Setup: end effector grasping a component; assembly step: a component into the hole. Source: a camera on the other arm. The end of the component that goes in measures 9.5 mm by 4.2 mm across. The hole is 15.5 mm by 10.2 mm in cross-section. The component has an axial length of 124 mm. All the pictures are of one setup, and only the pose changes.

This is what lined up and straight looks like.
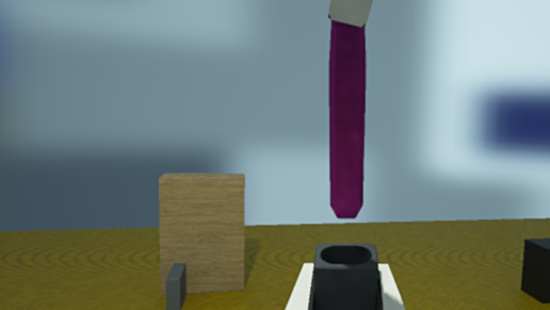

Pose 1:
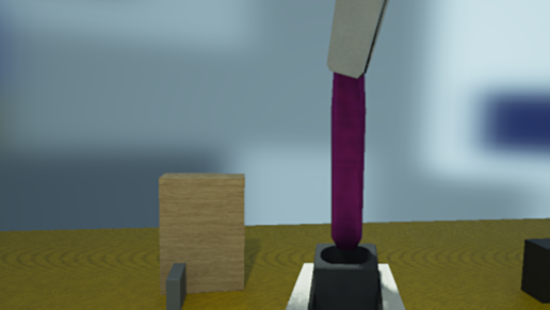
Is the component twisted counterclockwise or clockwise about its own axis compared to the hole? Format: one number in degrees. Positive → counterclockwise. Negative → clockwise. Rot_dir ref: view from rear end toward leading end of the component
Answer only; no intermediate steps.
-6
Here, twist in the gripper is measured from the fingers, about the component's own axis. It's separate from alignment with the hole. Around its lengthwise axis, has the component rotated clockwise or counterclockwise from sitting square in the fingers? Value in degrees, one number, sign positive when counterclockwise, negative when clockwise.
6
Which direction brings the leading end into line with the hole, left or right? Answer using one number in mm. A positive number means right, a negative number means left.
0
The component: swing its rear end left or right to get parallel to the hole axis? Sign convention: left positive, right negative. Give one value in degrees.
0
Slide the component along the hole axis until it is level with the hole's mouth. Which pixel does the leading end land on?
(346, 248)

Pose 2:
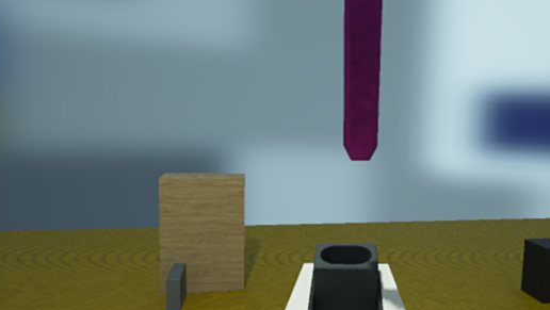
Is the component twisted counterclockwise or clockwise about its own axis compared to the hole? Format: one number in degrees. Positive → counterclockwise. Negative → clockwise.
0
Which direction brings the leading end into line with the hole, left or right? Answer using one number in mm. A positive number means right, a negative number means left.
-4
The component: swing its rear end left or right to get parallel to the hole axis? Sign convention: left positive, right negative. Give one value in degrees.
0
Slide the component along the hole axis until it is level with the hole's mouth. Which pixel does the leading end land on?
(358, 249)

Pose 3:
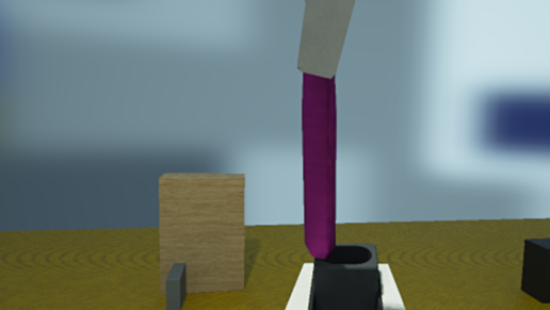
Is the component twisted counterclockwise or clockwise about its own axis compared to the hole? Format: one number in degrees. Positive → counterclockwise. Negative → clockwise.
-21
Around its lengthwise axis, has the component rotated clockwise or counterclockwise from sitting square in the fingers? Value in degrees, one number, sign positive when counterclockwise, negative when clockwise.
-21
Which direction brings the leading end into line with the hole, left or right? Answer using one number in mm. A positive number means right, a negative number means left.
8
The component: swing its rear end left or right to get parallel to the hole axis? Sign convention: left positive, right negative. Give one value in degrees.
1
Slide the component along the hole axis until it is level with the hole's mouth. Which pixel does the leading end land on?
(320, 259)

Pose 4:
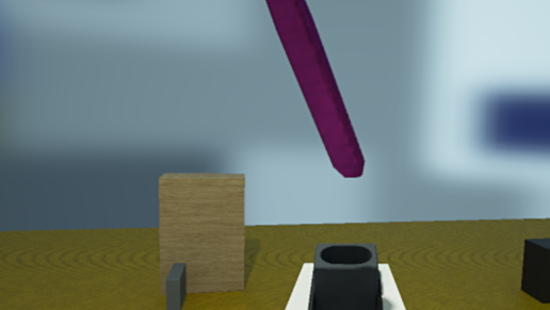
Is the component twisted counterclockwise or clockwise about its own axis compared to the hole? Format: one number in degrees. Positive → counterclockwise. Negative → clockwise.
-22
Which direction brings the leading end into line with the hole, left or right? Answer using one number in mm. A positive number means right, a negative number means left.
-2
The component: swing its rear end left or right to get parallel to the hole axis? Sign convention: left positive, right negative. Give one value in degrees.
-19
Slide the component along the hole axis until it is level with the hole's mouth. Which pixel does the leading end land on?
(352, 256)
